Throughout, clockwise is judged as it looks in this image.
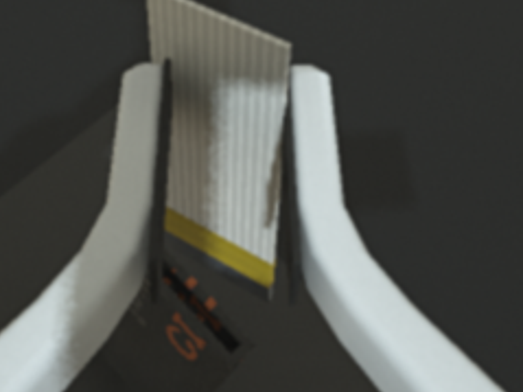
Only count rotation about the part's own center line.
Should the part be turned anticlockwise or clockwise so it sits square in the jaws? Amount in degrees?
30.0 degrees anticlockwise
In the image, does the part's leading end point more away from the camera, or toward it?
Away
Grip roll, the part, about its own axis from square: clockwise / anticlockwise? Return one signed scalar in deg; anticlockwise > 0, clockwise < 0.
-30.0
